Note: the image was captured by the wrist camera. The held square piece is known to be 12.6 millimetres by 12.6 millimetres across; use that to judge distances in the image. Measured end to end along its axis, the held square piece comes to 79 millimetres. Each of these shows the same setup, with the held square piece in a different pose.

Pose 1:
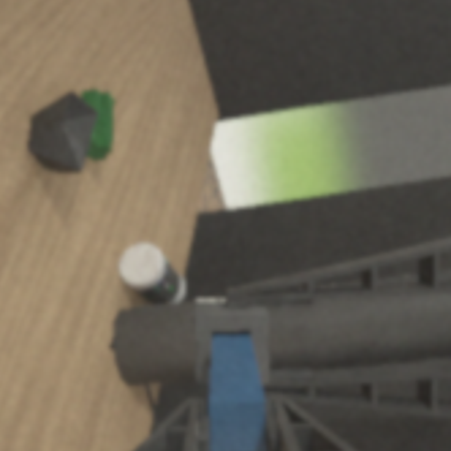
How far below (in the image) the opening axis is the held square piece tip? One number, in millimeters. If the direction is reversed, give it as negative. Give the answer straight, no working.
0
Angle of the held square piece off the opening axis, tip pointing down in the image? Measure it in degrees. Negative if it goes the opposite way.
0
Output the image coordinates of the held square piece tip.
(232, 354)
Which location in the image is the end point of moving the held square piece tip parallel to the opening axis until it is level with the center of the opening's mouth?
(231, 349)

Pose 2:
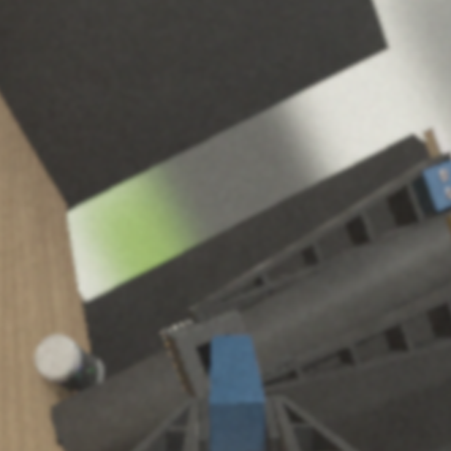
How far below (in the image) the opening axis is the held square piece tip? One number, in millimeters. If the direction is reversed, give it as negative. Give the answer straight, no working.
-2
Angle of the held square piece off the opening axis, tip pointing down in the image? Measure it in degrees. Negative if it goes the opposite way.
-8
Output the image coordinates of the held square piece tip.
(232, 354)
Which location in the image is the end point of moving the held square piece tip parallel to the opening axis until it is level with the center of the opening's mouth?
(222, 350)

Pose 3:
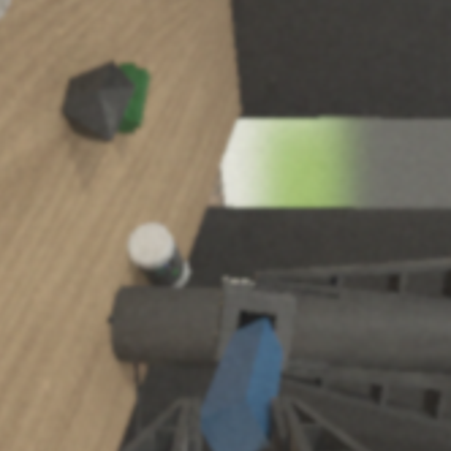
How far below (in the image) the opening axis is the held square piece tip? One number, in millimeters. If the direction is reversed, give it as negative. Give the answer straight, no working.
2
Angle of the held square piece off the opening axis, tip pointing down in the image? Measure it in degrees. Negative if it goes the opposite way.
-4
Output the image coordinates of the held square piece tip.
(257, 342)
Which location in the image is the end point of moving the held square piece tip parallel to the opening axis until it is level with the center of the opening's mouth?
(256, 336)

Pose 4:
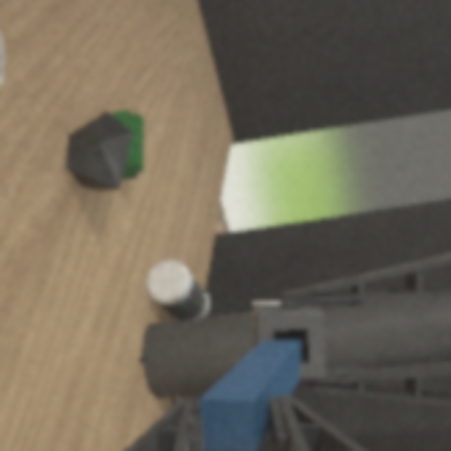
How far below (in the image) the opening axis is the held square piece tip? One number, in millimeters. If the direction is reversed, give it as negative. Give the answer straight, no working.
-1
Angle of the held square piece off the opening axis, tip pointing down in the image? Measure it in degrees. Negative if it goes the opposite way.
0
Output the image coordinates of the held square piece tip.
(280, 359)
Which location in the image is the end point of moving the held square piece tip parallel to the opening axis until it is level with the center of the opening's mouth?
(274, 344)

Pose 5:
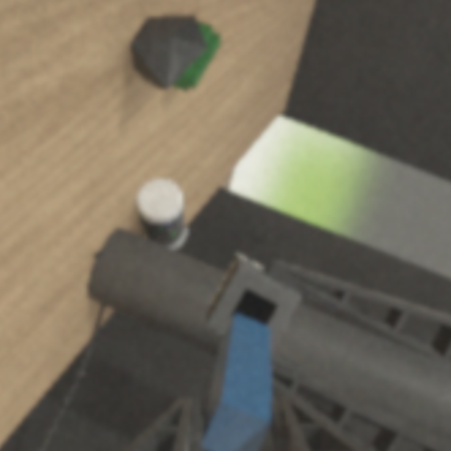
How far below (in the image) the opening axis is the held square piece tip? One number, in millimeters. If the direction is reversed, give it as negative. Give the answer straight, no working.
5
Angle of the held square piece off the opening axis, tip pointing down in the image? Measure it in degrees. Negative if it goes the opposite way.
-4
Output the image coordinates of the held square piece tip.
(244, 337)
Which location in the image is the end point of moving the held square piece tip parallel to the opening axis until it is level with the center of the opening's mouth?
(243, 327)
